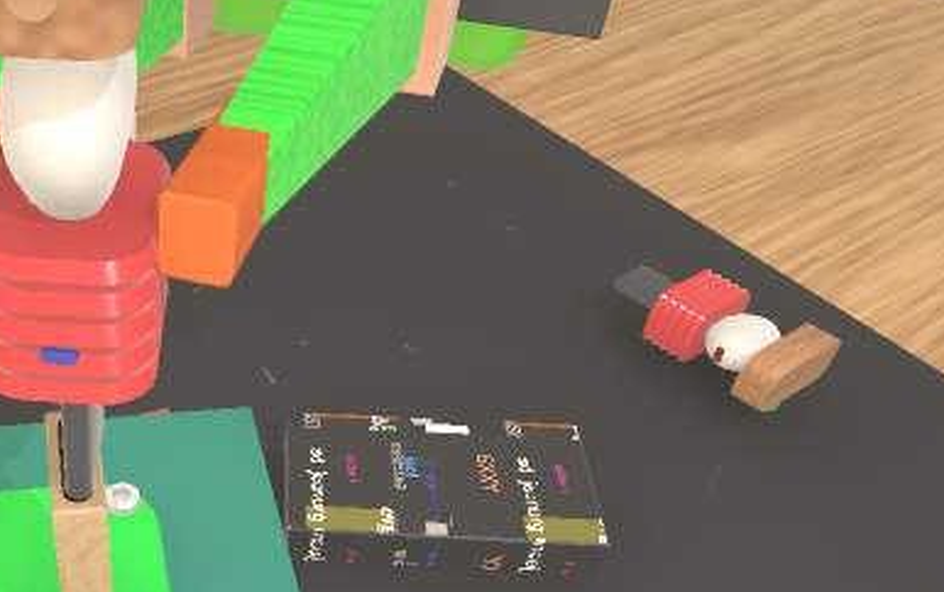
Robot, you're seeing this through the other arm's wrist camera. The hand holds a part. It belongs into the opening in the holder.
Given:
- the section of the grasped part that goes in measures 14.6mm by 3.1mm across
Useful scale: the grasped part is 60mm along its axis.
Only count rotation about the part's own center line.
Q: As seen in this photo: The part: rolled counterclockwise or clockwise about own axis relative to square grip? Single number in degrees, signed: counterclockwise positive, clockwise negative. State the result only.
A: 14

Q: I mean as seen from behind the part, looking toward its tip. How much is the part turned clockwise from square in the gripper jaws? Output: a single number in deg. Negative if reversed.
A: -14

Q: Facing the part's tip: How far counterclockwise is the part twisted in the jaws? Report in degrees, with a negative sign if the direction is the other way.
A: -14

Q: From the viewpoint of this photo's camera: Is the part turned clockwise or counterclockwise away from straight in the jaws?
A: Counterclockwise
